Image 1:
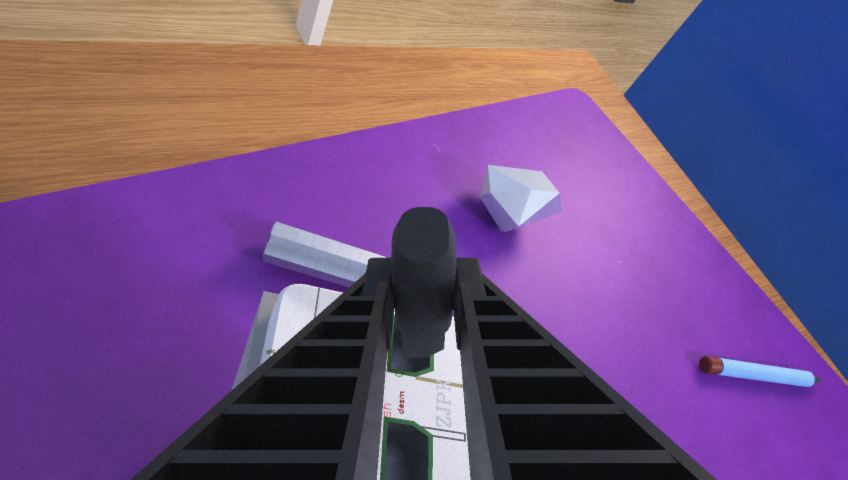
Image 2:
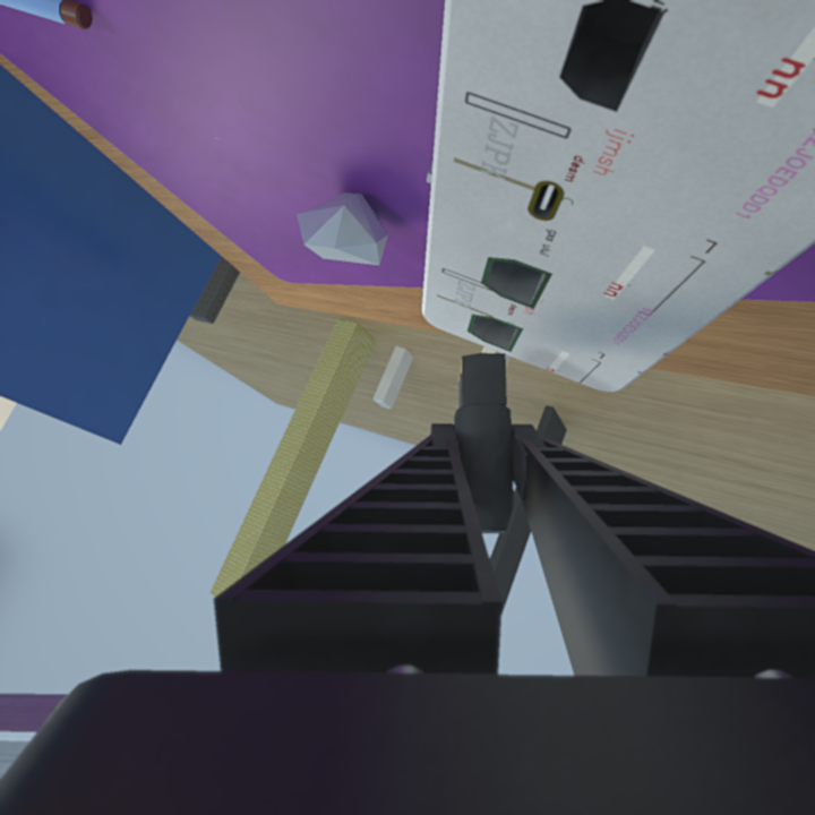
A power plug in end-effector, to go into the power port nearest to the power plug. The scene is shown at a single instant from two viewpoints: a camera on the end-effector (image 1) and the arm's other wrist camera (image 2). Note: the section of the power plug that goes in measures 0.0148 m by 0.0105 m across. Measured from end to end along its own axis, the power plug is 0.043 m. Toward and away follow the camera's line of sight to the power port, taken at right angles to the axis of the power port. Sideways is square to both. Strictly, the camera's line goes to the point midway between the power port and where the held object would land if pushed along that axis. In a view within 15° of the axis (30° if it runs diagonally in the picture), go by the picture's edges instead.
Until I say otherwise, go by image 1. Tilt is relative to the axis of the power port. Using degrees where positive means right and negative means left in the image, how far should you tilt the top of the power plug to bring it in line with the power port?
17°

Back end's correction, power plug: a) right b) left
a

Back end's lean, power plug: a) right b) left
b

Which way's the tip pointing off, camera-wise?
Away from the camera.

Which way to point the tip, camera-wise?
Toward the camera.

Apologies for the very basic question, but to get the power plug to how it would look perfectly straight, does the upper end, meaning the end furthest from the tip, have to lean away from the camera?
Yes
